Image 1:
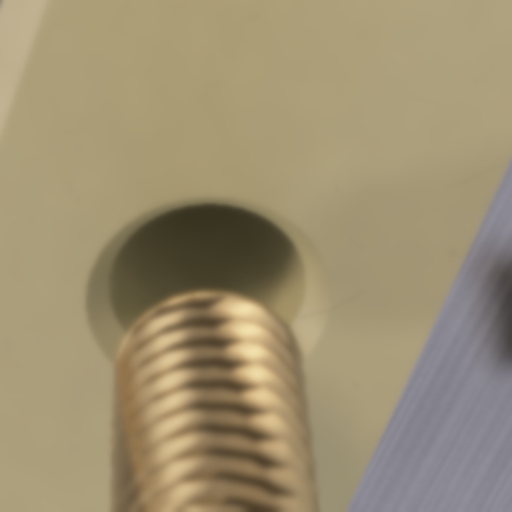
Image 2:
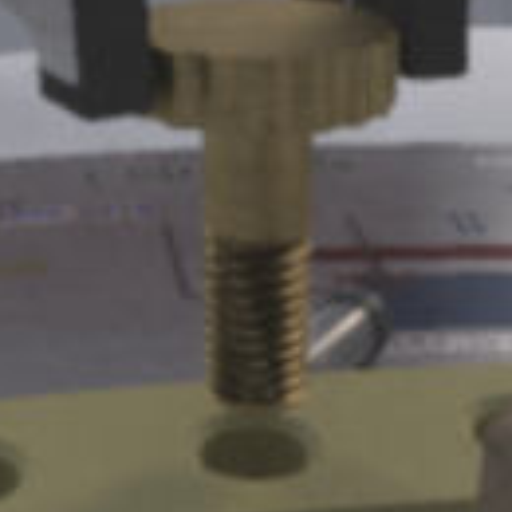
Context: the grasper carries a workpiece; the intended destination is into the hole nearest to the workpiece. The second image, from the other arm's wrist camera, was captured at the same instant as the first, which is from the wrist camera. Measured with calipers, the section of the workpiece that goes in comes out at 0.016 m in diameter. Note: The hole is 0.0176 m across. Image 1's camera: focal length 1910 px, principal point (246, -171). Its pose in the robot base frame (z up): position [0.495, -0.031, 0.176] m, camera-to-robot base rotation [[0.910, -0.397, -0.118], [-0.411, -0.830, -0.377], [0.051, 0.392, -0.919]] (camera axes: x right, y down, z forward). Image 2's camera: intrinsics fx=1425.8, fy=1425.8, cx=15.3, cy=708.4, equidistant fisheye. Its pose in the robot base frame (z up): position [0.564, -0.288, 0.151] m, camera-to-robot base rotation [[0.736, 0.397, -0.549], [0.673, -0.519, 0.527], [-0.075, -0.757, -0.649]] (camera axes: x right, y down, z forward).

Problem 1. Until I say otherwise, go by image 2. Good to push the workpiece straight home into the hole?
Yes. It's lined up and straight, so slide it straight in.
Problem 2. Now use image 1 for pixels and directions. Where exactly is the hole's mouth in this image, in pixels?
(208, 300)
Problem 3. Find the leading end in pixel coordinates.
(208, 363)
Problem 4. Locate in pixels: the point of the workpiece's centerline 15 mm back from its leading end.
(214, 491)
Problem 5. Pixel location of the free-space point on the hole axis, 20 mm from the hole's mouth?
(216, 458)
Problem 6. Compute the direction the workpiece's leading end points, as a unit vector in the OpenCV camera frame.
[-0.05, -0.39, 0.92]
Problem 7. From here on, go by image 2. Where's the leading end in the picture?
(255, 392)
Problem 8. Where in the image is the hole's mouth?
(254, 444)
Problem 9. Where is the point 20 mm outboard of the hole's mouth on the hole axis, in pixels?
(256, 328)
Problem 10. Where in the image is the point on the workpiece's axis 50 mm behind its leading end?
(256, 76)
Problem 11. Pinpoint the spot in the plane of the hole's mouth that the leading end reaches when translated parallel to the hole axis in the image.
(255, 442)
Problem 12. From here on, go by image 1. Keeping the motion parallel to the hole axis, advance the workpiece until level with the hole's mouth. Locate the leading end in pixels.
(204, 297)
